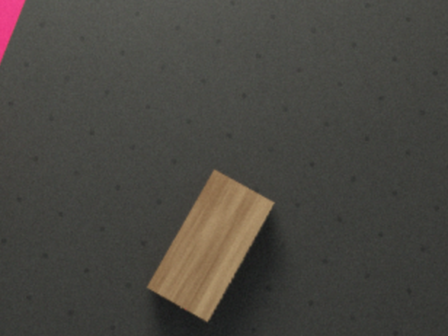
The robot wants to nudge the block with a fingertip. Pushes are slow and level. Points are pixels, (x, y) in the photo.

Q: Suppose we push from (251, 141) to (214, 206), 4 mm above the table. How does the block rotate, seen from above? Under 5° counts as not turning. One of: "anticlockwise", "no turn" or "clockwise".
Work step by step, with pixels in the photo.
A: In the photo, it goes mostly down.
The center of mass is at (211, 246).
The push's line passes left of the center of mass.
Pushing down, left of the center of mass, turns it counterclockwise.
Answer: anticlockwise
